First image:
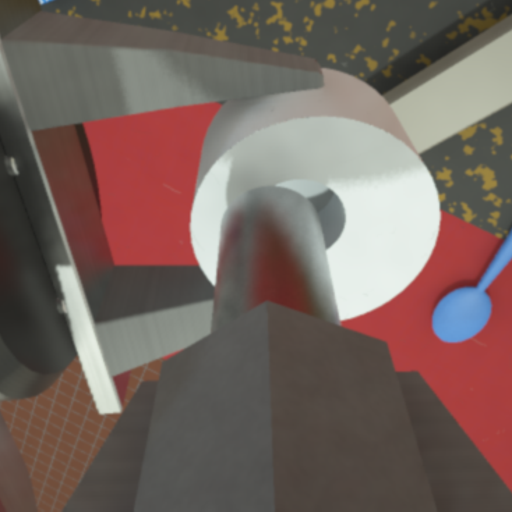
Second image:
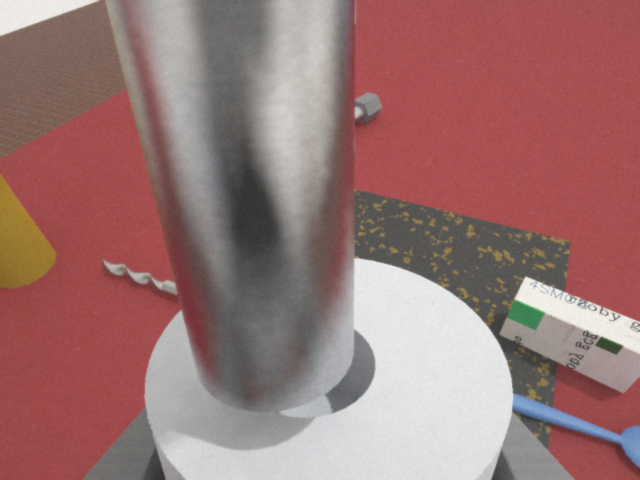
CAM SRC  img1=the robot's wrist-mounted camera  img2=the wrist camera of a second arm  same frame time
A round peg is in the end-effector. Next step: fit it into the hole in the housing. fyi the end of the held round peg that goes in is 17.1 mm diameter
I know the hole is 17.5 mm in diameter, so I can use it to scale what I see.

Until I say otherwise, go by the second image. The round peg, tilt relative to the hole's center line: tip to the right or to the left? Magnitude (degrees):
2.1 degrees right
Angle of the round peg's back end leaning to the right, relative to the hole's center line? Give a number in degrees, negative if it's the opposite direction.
-2.1
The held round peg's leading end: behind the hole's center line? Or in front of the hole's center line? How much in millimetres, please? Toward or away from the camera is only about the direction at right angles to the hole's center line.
4.8 mm in front
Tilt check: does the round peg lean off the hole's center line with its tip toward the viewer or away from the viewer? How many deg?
0.2 degrees toward
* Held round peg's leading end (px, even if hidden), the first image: (270, 225)
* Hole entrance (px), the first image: (298, 220)
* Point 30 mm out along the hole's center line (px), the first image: (314, 339)
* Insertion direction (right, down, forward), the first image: [-0.01, -0.48, 0.87]
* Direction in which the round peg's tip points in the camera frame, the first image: [-0.01, -0.45, 0.89]
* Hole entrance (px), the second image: (307, 359)
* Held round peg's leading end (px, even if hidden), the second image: (277, 357)
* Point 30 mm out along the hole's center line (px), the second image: (302, 122)
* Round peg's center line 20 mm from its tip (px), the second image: (257, 188)
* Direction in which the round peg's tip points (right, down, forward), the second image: [0.04, 0.88, 0.47]
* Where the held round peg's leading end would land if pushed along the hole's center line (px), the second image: (279, 390)
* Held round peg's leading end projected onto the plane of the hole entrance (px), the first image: (269, 208)
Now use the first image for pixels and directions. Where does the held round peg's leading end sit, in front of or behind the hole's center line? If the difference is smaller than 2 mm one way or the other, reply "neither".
In front
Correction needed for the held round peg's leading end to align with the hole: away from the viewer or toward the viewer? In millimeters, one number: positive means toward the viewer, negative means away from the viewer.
-3.1
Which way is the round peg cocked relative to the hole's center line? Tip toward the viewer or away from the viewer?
Away
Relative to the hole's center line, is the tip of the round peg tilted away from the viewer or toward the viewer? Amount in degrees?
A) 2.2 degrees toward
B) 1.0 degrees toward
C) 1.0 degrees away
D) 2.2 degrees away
D
